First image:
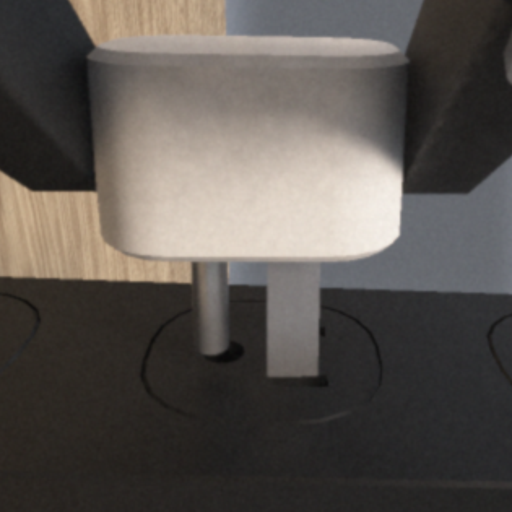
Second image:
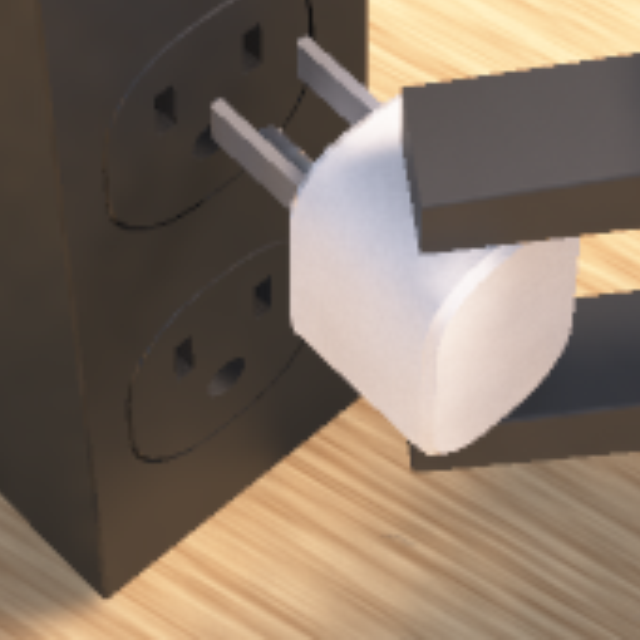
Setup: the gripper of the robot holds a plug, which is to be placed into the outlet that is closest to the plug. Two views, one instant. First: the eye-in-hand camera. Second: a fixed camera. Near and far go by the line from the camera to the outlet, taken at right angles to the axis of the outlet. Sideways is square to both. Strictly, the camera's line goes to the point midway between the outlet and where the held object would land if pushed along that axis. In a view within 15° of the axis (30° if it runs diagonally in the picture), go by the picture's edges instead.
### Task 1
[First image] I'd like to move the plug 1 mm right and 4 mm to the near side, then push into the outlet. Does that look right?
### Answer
No. That move goes the wrong way. Move the plug 1 mm right and 4 mm to the far side. Then guide it straight in.
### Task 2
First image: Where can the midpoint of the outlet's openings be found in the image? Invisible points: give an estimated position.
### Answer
[264, 352]
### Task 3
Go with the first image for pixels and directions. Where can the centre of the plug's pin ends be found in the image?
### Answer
[255, 347]
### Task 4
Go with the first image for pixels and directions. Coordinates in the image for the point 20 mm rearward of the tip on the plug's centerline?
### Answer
[253, 209]
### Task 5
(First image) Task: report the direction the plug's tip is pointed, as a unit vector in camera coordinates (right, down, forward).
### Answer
[-0.02, 0.96, 0.27]
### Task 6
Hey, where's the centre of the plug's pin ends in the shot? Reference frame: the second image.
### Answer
[257, 110]
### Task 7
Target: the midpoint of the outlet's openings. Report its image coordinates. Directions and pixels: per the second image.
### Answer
[210, 107]
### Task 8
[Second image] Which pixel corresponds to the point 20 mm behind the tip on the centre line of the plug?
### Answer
[376, 219]
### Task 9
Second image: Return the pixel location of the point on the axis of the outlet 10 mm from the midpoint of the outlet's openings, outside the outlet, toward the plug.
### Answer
[269, 160]
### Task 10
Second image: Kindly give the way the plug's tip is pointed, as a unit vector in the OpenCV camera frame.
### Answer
[-0.71, -0.56, 0.43]
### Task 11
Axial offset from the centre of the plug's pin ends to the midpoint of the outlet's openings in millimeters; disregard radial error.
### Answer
3 mm
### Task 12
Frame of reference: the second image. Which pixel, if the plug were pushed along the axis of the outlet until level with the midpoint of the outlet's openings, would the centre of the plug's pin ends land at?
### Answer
[238, 93]
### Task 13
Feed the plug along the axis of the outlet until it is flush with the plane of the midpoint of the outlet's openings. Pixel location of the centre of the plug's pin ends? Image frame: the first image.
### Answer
[254, 369]
